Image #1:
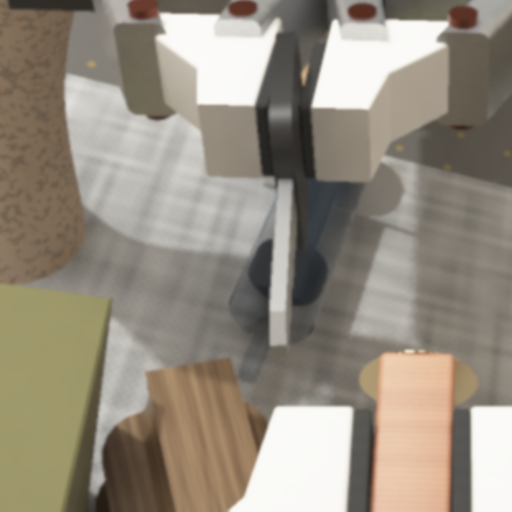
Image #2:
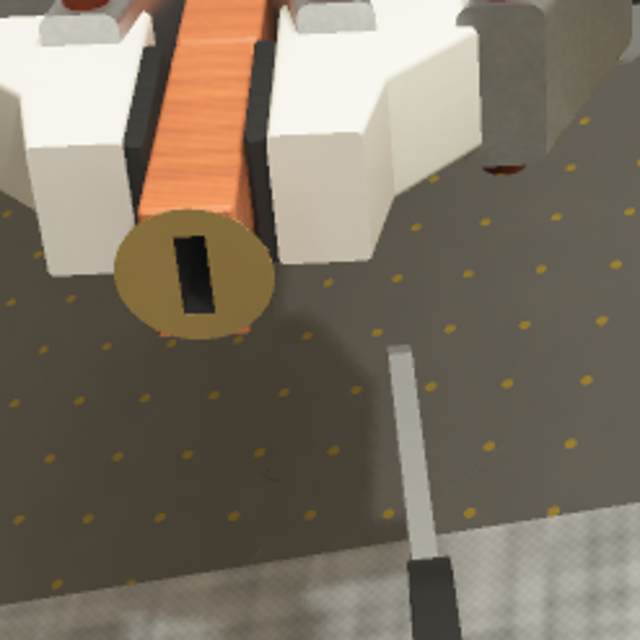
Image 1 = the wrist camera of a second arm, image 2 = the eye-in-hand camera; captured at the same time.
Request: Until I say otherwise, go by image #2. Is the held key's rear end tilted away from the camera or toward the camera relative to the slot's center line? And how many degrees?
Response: 10° away
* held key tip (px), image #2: (398, 354)
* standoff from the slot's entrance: 0.0059 m
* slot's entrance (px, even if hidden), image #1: (418, 382)
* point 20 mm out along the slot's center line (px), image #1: (425, 231)

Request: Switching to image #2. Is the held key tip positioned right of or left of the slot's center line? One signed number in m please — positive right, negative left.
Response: +0.0168

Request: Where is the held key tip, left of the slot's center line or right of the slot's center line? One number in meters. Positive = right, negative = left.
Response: +0.0168
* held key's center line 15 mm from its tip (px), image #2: (417, 505)
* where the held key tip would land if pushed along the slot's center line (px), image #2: (399, 309)
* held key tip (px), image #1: (279, 351)
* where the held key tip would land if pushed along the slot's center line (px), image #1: (273, 398)

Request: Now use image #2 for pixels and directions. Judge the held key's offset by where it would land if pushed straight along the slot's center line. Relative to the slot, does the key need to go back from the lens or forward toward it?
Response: Forward toward the lens, 1.5 mm.

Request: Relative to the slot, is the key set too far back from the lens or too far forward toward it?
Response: Too far back from the lens, 1.5 mm.
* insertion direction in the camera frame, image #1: [-0.02, 0.74, -0.67]
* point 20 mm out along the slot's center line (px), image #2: (166, 436)
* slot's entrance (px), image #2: (194, 275)

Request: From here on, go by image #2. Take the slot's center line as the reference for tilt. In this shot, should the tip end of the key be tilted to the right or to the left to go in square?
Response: It should be tilted to the right.
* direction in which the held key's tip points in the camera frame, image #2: [-0.12, -0.70, 0.70]
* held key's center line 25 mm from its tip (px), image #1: (287, 204)
